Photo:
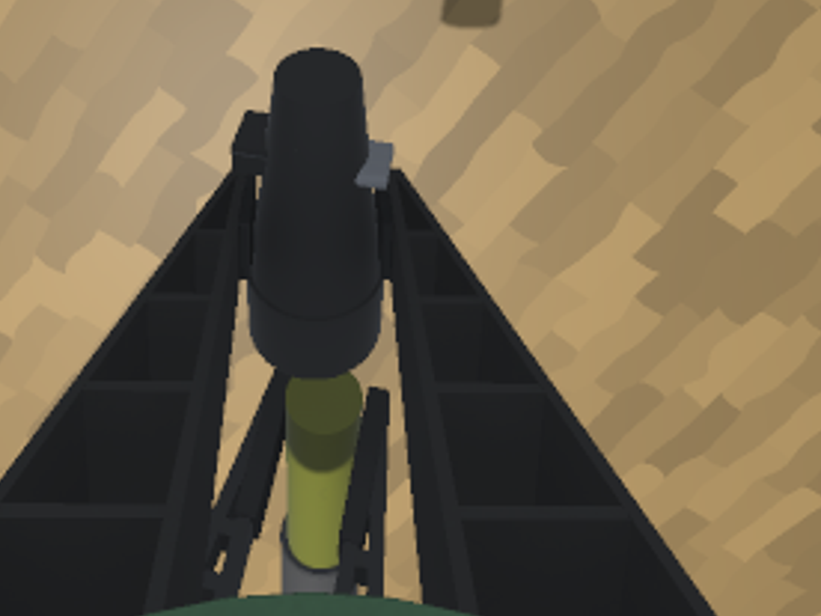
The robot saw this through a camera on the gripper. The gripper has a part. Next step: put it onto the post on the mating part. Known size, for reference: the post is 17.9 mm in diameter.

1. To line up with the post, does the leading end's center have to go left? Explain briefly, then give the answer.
Leading end at [315, 320], post at [324, 397]
Gap along the axis ≈ 28.7 mm
Pushed straight on, it lands at [314, 397]
Its miss has a component of 10.0 px left
Scale that way ≈ 4.34 px/mm
Offset = 10.0 / 4.34 = 2.3 mm
So: no
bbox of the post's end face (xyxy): [285, 362, 362, 434]
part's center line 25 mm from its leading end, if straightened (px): [315, 242]
